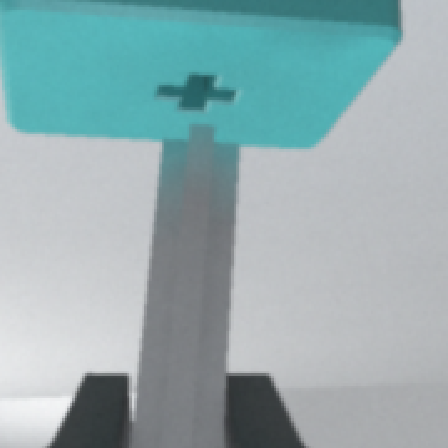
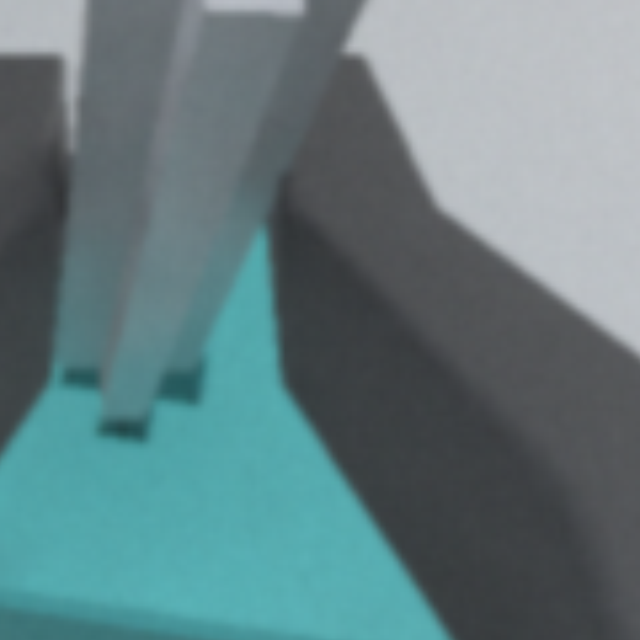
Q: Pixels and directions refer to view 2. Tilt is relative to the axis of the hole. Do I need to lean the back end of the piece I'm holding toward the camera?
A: No.

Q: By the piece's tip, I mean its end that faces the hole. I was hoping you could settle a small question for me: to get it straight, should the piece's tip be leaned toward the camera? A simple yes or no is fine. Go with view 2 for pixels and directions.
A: Yes

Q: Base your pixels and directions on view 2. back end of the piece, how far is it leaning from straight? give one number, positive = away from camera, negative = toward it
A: -13°

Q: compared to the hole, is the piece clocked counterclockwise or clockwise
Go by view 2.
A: counterclockwise

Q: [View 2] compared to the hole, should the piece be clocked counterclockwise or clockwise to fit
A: clockwise

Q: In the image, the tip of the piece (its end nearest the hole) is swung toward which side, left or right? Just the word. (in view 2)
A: left

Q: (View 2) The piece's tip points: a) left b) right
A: a

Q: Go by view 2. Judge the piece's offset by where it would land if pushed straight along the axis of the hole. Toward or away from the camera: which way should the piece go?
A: Away from the camera
